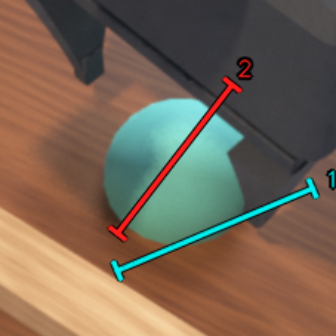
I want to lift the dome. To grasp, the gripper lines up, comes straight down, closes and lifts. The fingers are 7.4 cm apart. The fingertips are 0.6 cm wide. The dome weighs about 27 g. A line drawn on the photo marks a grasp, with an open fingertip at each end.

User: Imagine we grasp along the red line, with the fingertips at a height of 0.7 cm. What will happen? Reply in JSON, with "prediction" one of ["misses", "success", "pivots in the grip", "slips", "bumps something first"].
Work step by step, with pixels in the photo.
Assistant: Open fingertips: (117, 233) and (232, 84)
Way in: clear.
The fingers overlap it by 2.0 cm from their tips.
Width at the pads: 5.2 cm
Once gripped, the pads press on it about 15° from head-on.
Weight: about 27 g
Center of mass: (180, 161), 0.3 cm horizontally from the middle of where it's gripped
The pads can hold that.
Answer: {"prediction": "success"}
